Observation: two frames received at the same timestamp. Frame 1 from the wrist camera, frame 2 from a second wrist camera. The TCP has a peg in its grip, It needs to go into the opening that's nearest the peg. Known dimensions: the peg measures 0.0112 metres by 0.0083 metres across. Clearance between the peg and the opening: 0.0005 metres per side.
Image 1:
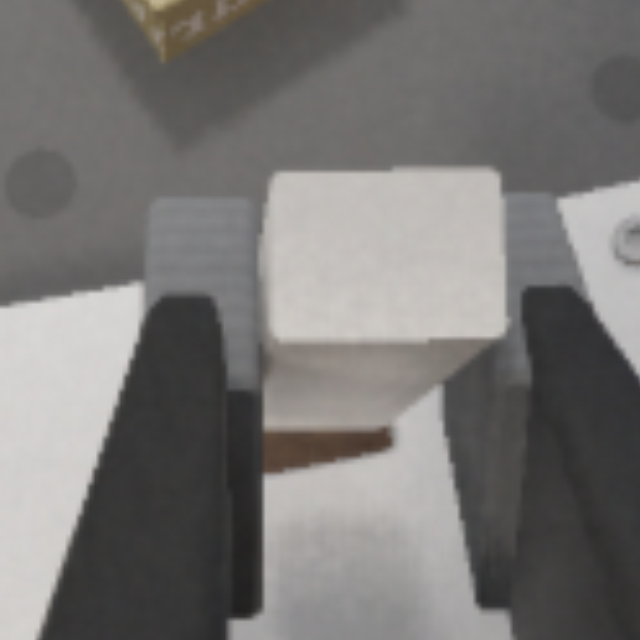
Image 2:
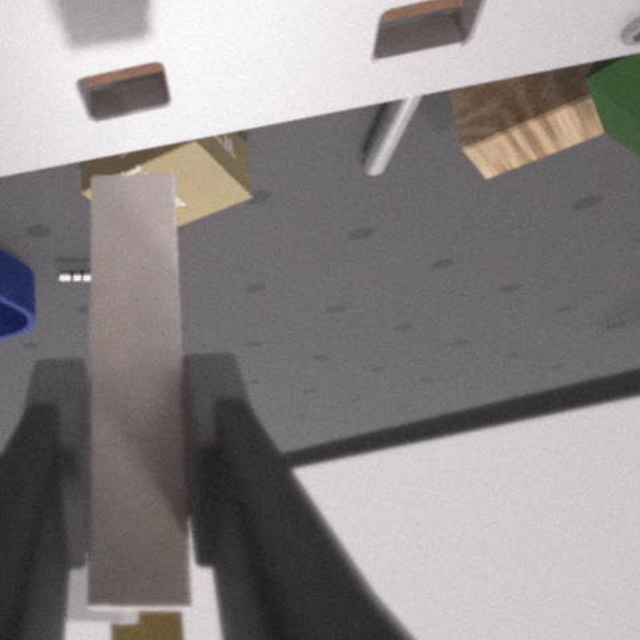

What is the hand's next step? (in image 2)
Swing the peg's rear end 3 degrees to the right and 5 degrees away from the viewer, pivoting on its tip. Roll it 10 degrees anticlockwise, as seen from its rear end. Then push it straight in.
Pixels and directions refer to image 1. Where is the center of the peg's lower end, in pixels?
(317, 376)
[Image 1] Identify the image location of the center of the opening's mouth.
(317, 410)
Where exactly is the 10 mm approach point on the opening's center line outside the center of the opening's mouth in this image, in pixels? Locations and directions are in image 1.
(318, 389)
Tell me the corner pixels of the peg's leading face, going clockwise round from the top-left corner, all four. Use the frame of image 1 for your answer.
(244, 323), (388, 322), (390, 427), (244, 429)
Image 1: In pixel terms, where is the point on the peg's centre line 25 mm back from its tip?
(341, 335)
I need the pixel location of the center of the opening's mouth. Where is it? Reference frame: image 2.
(124, 93)
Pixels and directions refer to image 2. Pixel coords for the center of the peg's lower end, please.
(132, 193)
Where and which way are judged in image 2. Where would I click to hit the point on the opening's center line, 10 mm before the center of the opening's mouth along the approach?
(128, 152)
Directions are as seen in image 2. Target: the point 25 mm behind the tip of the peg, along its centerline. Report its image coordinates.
(135, 358)
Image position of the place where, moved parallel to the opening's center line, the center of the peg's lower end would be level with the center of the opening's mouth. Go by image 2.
(125, 92)
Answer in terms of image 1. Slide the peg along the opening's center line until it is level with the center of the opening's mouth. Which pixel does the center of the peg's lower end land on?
(314, 411)
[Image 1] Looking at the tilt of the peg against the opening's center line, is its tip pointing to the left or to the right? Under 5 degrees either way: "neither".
neither
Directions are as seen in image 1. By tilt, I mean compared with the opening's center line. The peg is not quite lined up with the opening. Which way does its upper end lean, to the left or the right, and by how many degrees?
To the right, 3°
